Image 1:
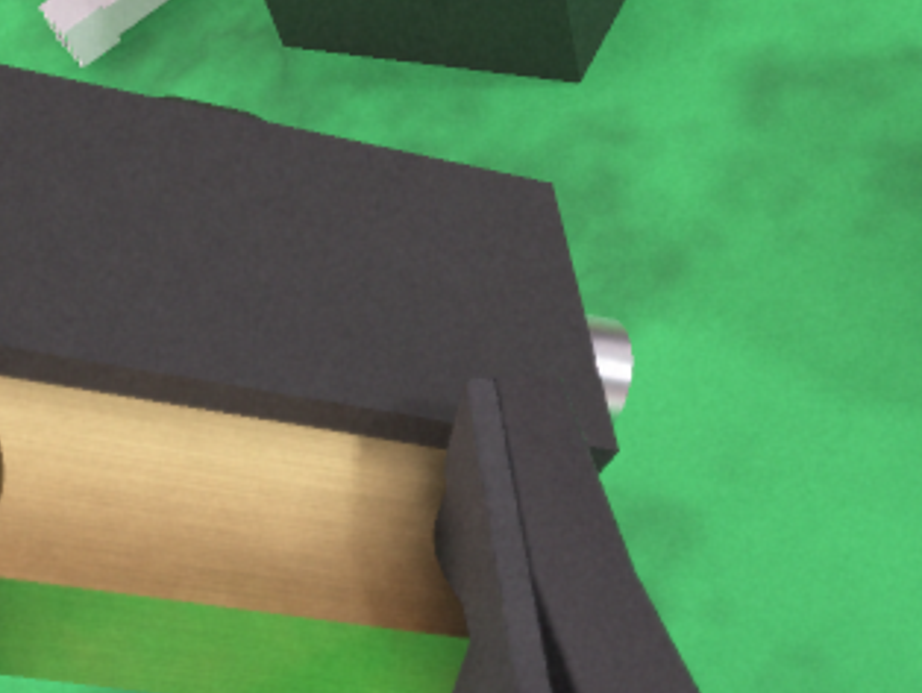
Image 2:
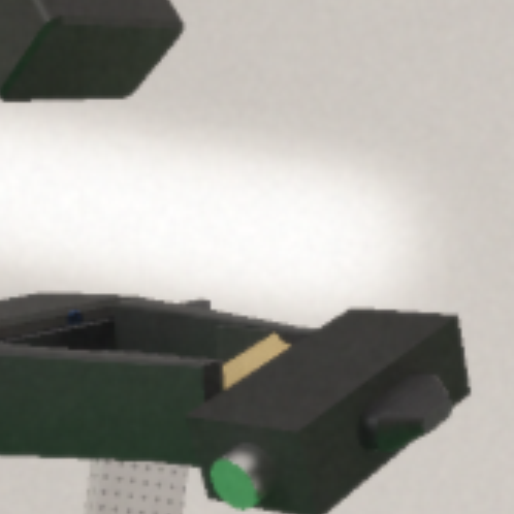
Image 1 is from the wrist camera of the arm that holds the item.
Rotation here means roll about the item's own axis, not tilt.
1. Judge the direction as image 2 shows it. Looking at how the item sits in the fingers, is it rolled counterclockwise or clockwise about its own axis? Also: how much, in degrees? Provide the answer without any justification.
Counterclockwise, 15°
